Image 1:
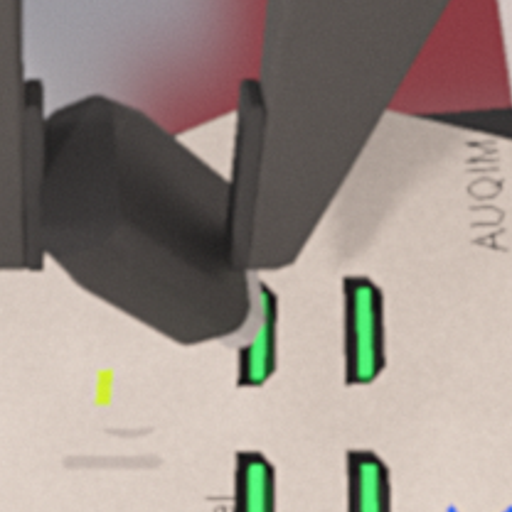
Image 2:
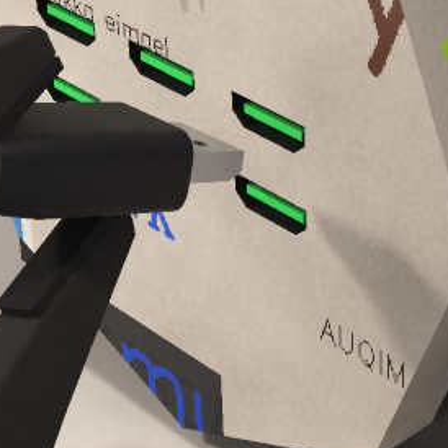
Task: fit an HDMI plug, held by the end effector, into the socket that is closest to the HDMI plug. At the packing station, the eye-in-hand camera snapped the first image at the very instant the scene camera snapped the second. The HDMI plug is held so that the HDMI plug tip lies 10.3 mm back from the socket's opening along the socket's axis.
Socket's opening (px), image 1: [257, 332]
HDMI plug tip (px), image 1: [243, 288]
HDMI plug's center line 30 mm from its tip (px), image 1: [99, 189]
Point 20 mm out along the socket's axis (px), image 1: [228, 253]
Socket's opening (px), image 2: [267, 124]
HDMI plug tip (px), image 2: [210, 153]
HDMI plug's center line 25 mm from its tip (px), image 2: [33, 159]
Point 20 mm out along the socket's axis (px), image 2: [145, 179]
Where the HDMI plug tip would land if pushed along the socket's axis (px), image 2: [271, 125]
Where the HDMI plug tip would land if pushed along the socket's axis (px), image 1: [257, 327]
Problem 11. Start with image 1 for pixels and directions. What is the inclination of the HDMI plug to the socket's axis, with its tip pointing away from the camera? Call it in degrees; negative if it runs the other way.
+0.4
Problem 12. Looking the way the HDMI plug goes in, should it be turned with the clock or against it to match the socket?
With it
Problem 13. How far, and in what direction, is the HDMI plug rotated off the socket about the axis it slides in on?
6.3 degrees counterclockwise
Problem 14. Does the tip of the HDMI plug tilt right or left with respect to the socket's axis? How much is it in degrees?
Right, 19.0°
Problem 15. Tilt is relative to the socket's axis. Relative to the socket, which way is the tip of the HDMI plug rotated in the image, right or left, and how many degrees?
Right, 19.0 degrees
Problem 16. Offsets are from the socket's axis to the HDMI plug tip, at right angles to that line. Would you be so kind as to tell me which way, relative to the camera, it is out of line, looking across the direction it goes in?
Away from the camera
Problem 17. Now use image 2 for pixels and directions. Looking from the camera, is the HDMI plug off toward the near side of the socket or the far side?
Near side
